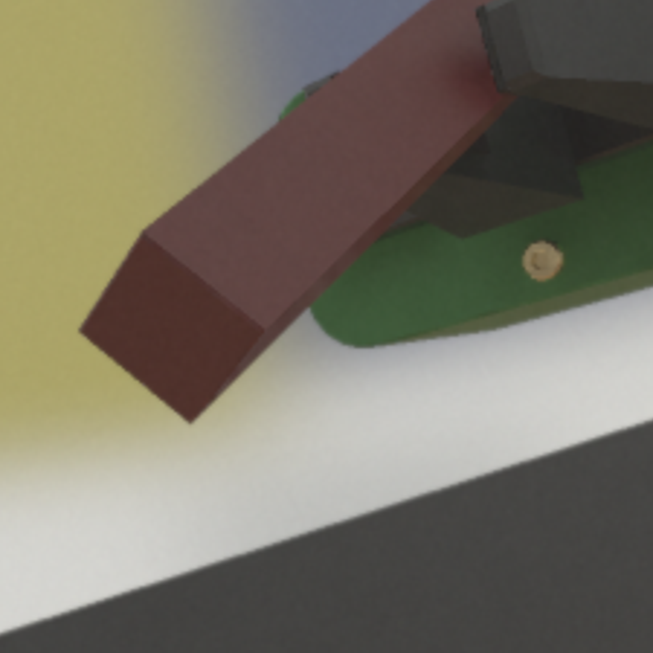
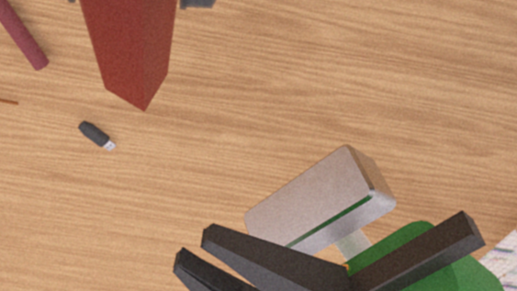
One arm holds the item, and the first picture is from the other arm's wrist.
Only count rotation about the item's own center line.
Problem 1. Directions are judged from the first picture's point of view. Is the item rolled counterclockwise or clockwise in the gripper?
counterclockwise

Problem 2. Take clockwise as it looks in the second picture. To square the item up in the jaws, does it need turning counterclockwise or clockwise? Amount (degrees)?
29 degrees counterclockwise

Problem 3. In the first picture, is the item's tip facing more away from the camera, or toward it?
toward
